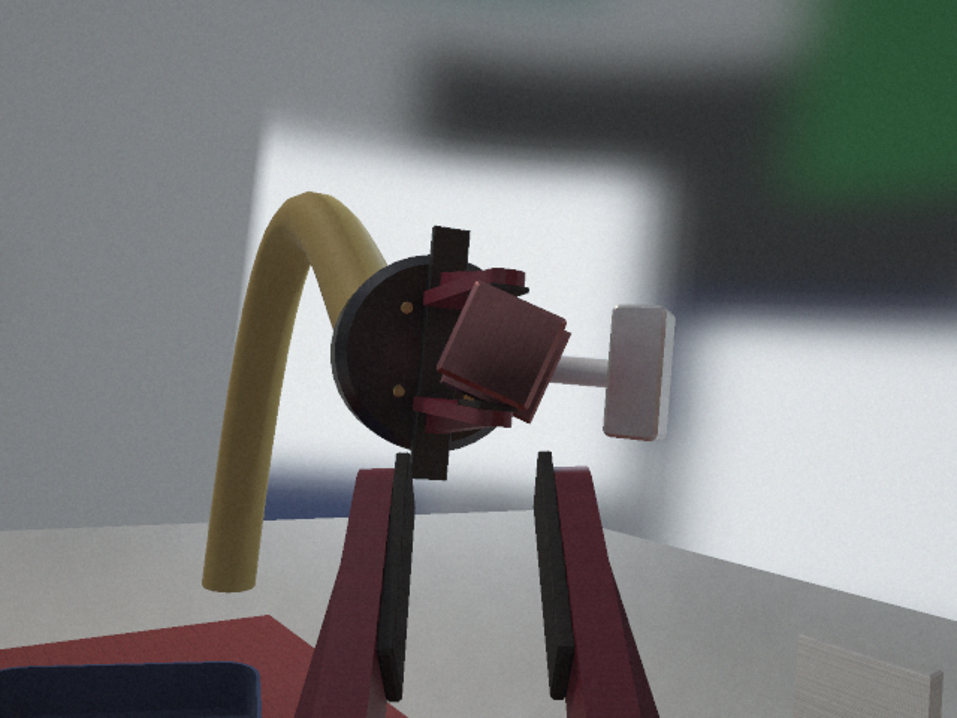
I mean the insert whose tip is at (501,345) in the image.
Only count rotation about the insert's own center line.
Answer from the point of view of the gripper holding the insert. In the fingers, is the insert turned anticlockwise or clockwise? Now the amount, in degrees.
anticlockwise, 19.2 deg

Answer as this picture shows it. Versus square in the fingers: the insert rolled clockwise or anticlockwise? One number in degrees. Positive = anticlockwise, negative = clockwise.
-19.2

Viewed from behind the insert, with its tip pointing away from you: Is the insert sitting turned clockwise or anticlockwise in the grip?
anticlockwise
